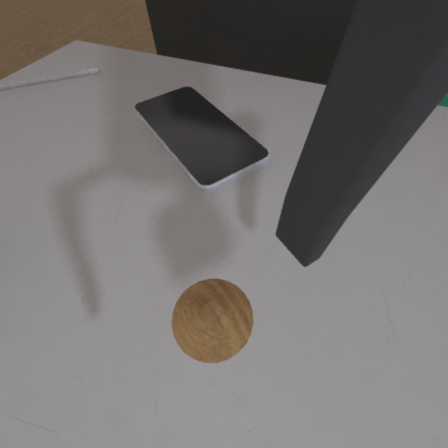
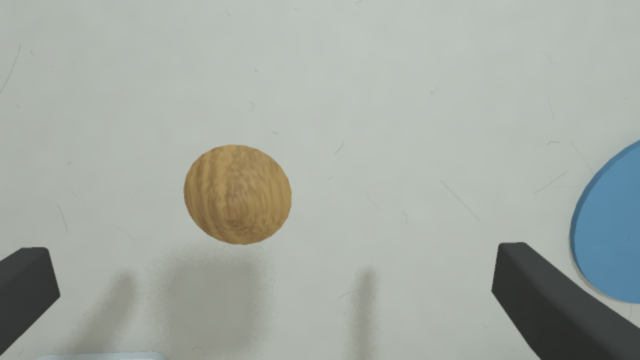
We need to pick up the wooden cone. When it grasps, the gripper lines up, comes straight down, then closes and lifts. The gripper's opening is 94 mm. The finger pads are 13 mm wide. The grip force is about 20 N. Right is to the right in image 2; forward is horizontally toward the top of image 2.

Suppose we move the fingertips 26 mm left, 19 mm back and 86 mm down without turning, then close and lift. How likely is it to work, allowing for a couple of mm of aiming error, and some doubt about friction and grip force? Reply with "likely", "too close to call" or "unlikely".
unlikely

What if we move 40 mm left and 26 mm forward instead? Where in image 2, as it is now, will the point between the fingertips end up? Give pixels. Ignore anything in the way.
[58, 154]

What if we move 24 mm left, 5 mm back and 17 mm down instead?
[189, 250]

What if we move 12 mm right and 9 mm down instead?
[330, 251]

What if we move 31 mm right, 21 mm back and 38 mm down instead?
[387, 262]

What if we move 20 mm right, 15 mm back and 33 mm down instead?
[353, 253]

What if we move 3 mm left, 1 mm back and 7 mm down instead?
[264, 257]
